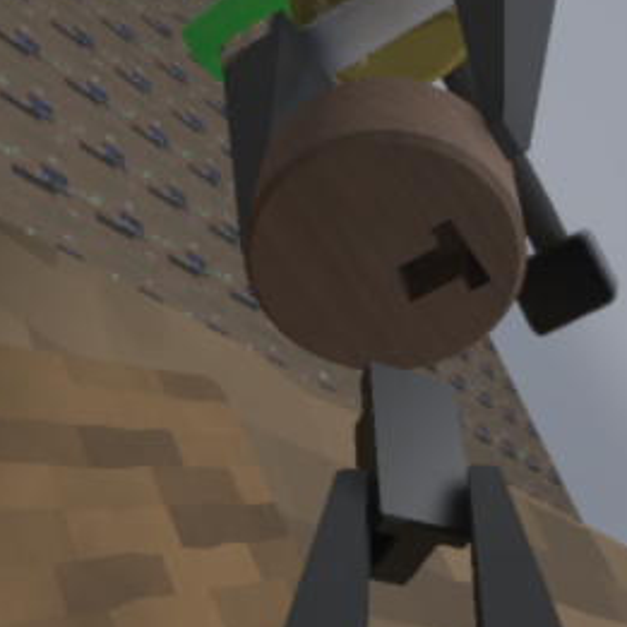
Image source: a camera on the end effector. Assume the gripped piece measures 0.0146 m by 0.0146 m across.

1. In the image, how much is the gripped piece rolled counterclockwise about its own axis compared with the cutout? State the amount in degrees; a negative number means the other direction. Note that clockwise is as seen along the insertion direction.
33
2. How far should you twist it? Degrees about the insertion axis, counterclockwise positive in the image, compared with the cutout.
-33
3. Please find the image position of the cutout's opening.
(434, 269)
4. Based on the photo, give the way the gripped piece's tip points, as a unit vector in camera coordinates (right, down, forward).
[-0.09, -0.62, 0.78]
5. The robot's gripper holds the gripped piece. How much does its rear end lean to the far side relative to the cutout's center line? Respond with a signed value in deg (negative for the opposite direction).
9
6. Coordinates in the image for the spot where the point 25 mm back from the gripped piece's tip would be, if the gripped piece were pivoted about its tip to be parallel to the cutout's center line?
(390, 513)
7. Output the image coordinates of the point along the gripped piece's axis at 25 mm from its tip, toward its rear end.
(404, 531)
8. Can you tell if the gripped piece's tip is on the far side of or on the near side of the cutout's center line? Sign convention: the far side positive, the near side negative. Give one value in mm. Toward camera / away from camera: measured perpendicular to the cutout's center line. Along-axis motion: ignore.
6.3
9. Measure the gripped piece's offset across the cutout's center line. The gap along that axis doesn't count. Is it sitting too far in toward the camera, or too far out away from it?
Too far out away from it
